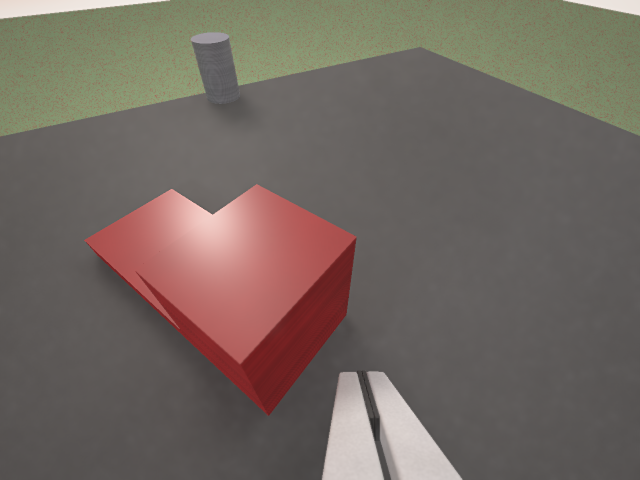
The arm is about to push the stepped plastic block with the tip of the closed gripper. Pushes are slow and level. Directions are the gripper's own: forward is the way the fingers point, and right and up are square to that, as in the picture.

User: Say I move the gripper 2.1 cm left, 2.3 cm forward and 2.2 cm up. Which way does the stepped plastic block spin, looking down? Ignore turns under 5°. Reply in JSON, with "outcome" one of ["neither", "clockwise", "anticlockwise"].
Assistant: {"outcome": "anticlockwise"}
